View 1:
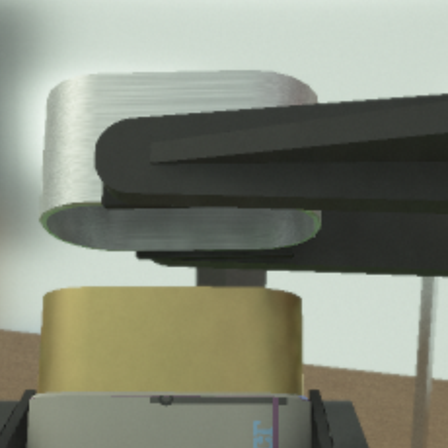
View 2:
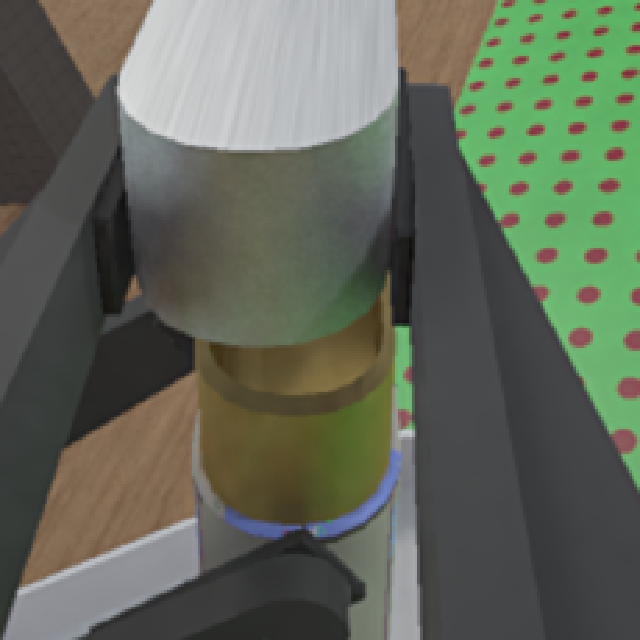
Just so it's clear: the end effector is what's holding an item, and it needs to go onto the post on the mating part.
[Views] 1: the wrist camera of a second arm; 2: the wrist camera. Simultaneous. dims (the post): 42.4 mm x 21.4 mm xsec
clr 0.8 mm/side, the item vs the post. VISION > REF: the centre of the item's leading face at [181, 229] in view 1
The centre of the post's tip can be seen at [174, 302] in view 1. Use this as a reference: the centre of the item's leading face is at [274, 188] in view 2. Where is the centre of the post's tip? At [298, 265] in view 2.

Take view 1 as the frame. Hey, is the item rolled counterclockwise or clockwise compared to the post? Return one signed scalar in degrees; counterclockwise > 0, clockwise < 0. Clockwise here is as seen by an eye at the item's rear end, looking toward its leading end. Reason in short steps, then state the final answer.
Across its leading end, its midline runs from [44, 231] to [320, 227]
Matched to the post, that would run from [42, 229] to [320, 229]
So it's rolled about 2° clockwise
So: -2

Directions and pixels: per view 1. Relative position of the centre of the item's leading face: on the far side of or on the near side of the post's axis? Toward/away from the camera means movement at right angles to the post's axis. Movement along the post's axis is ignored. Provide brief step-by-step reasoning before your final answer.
View 1: leading end at [181, 229], post at [174, 302]
View 2: leading end at [274, 188], post at [298, 265]
Let g be the gap along the axis, d the offset away from view 1's camera, and s the offset to the right in view 1
s ≈ 0.9 mm
In view 1 it looks 12.1 mm out along the axis: 0.98 g - 0.22 d = 12.1
In view 2 it looks -2.6 mm across the axis (right is positive): 1.0 d + 0.05 s = -2.6
Solving: g = 11.8 mm, d = -2.6 mm
So: Near side

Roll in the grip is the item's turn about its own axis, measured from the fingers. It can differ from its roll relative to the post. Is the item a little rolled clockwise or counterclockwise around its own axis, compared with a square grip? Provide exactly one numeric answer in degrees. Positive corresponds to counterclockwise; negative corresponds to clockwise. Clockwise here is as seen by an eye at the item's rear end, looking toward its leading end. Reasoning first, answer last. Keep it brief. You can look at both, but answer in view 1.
Across its leading end, its midline runs from [44, 231] to [320, 227]
Square in the fingers, that would run from [44, 231] to [320, 227]
So it's rolled about 0°
So: 0
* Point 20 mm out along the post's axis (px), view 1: [176, 188]
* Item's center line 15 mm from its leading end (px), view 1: [182, 145]
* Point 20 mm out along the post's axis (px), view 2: [297, 120]
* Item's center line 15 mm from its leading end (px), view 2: [272, 71]
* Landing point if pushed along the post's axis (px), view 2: [276, 271]
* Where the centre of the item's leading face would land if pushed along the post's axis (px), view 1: [179, 298]
